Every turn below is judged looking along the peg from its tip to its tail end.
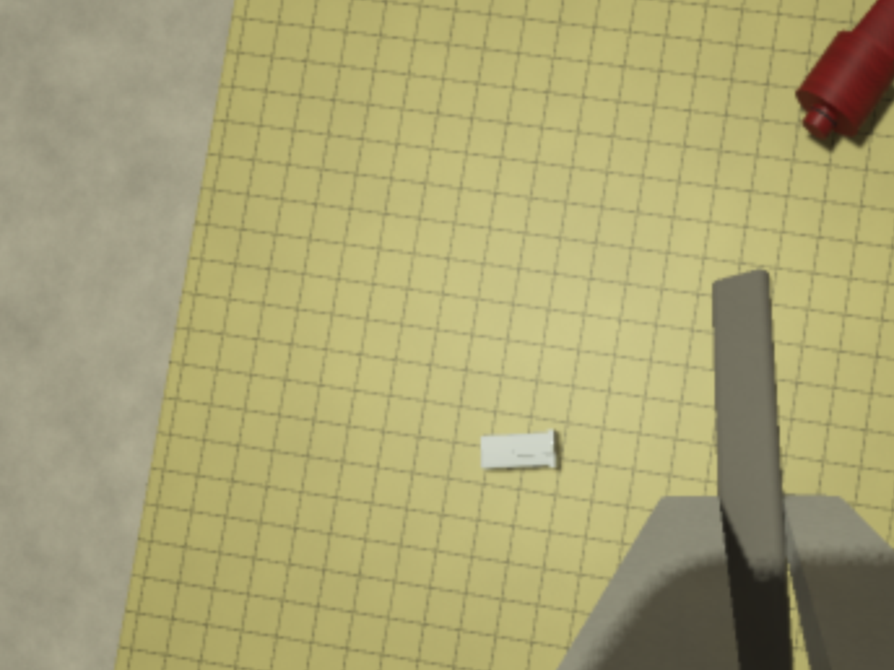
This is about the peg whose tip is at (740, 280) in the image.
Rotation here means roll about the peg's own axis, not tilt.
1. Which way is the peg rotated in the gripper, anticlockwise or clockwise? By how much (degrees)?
clockwise, 23.7°
